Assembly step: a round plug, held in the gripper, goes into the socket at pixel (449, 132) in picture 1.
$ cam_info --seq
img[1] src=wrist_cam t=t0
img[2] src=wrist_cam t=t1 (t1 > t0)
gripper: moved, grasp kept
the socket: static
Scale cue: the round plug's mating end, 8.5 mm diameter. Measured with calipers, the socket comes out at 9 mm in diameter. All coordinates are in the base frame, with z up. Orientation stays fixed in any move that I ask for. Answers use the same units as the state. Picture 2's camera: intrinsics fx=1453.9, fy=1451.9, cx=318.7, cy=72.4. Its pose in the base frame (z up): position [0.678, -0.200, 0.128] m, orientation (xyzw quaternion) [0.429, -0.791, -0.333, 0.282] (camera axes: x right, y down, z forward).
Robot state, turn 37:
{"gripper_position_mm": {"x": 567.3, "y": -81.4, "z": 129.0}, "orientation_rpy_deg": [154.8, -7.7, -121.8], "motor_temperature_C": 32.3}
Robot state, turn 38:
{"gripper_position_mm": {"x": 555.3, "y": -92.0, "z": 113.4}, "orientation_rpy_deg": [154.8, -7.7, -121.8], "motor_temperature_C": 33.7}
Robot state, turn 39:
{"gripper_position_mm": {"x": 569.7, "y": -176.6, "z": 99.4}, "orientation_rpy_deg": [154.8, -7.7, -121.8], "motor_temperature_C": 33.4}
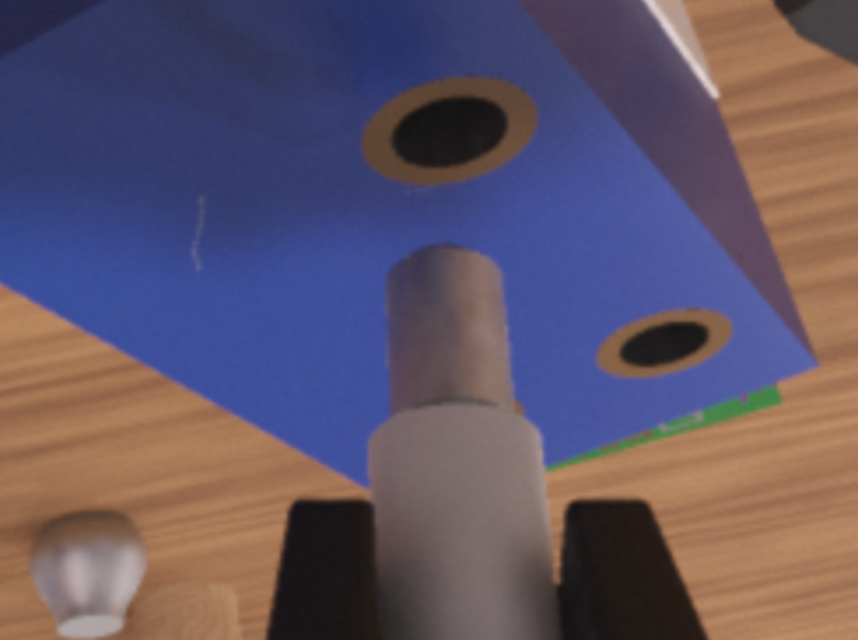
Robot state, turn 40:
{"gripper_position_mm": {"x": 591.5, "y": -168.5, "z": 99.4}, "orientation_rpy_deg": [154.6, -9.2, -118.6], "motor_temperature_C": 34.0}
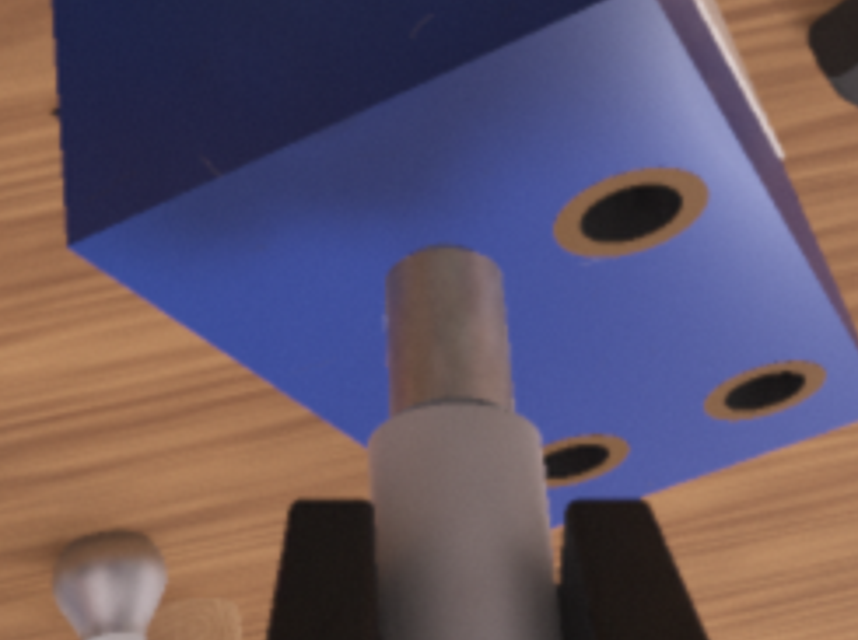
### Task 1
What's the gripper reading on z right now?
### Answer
99.4 mm

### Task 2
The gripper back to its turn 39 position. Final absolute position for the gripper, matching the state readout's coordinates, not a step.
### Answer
{"x": 569.7, "y": -176.6, "z": 99.4}

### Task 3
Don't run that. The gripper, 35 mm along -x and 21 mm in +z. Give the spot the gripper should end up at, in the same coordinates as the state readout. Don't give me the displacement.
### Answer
{"x": 556.5, "y": -168.5, "z": 120.4}
